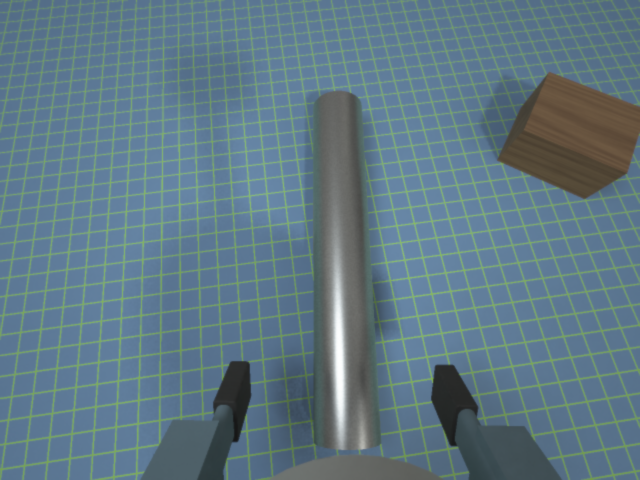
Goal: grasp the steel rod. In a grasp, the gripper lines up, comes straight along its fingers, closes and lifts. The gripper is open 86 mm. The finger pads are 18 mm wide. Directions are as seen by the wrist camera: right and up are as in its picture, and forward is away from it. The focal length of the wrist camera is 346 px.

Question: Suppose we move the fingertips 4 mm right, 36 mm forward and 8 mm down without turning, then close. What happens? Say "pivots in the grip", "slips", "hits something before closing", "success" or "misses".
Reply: pivots in the grip
